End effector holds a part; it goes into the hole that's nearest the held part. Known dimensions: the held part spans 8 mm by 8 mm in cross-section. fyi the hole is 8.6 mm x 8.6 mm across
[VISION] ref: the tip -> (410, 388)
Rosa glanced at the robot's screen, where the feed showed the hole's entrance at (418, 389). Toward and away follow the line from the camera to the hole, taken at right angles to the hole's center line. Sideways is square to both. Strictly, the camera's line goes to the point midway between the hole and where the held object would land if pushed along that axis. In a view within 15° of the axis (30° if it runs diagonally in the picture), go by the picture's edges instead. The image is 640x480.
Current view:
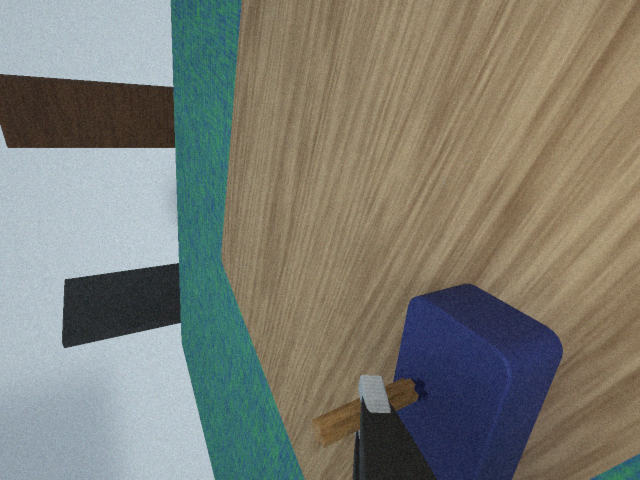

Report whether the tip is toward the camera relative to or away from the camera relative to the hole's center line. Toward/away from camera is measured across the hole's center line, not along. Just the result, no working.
away
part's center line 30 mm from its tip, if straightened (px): (337, 419)
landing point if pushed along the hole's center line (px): (415, 386)
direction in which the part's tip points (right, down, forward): [0.87, -0.17, 0.46]
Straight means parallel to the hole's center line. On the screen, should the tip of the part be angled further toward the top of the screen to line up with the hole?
No
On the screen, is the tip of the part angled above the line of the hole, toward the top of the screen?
Yes
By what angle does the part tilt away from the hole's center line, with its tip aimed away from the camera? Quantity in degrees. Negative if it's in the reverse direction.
-2
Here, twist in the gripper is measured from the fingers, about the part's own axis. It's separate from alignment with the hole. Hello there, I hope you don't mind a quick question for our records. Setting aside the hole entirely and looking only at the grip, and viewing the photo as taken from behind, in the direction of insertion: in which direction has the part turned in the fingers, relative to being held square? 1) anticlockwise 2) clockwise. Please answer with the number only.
2
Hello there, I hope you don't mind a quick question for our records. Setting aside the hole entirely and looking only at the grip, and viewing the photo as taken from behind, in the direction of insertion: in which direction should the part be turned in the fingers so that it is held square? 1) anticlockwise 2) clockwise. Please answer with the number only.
1
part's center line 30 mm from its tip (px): (338, 423)
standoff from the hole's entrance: 2.4 mm
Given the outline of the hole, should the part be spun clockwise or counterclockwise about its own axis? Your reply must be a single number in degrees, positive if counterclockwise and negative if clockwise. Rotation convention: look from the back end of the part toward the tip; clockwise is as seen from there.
8
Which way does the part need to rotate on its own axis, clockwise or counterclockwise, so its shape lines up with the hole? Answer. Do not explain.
counterclockwise
